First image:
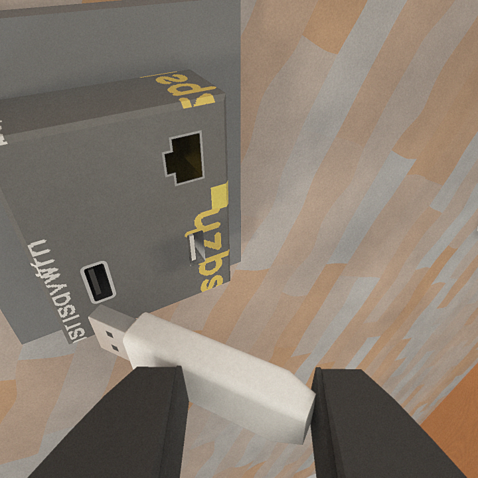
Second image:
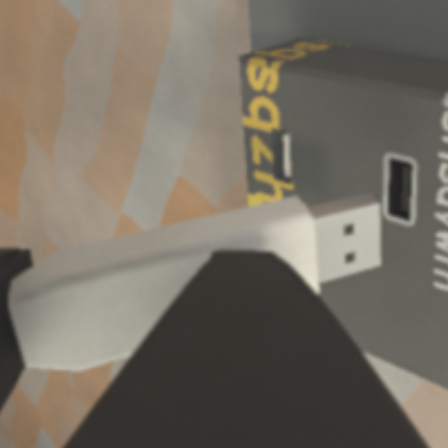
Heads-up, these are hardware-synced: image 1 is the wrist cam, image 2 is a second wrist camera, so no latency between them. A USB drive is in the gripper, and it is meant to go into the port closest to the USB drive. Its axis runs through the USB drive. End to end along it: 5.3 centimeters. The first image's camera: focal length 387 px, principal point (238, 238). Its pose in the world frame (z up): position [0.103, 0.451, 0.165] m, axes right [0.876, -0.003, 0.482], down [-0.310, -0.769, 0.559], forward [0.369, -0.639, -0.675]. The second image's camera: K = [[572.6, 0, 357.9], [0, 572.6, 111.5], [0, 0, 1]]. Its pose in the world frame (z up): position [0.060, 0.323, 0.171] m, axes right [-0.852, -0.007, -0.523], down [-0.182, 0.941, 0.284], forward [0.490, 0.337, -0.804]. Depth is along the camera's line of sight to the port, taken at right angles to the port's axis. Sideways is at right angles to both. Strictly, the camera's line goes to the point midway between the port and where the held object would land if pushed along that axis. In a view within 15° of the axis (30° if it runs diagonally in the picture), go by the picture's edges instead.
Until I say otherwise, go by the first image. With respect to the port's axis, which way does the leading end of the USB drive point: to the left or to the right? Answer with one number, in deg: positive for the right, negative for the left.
-34
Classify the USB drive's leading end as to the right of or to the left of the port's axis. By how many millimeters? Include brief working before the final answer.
Leading end at (100, 326), port at (99, 282)
Gap along the axis ≈ 14.9 mm
Pushed straight in, it lands at (87, 286)
Its miss has a component of 12.3 px to the left
Scale that way ≈ 3.96 px/mm
Offset = 12.3 / 3.96 = 3.1 mm
=> left, 3.1 mm
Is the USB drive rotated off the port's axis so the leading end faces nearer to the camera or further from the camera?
further
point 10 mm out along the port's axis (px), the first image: (108, 307)
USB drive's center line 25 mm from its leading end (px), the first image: (186, 364)
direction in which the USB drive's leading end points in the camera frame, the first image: [-0.89, -0.26, 0.37]
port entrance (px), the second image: (399, 189)
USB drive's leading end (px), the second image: (375, 228)
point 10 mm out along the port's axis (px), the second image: (373, 211)
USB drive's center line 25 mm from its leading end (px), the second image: (228, 267)
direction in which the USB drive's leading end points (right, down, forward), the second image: [0.91, -0.16, 0.37]
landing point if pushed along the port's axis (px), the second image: (414, 193)
